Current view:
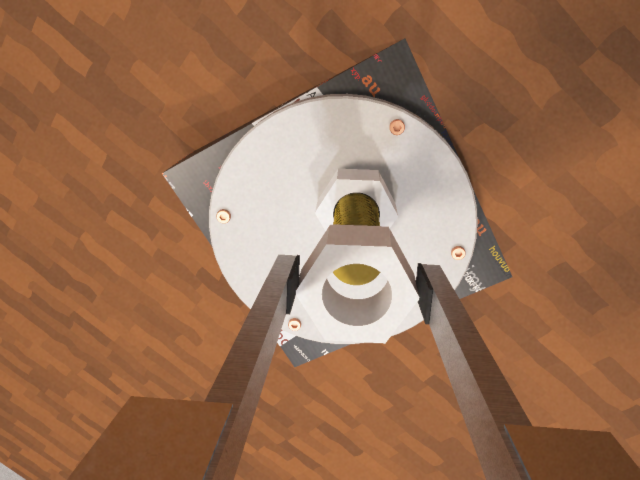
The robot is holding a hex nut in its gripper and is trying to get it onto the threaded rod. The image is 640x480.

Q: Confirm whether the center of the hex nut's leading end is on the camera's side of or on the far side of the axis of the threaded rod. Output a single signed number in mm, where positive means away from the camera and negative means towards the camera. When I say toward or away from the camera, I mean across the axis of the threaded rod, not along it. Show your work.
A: Leading end at (357, 270), threaded rod at (356, 262)
Gap along the axis ≈ 13.9 mm
Pushed straight on, it lands at (357, 252)
Its miss has a component of 10.0 px towards the camera
Scale that way ≈ 2.53 px/mm
Offset = 10.0 / 2.53 = 4.0 mm
Answer: -4.0
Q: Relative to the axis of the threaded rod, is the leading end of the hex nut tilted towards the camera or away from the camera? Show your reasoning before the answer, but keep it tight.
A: Leading end at (357, 270)
10 mm back along its center line: (357, 284)
If it were straight, that would be at (357, 286)
The difference has a component of 1.1 px towards the camera
At about 2.83 px/mm, that's 1.1 / 2.83 = 0.4 mm
Its rear end leans asin(0.4 / 10) = 2° that way, so its leading end points away from the camera
Answer: away
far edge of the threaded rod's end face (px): (356, 284)
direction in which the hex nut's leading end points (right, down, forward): [0.06, -0.36, 0.93]
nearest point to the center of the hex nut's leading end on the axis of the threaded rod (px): (356, 281)
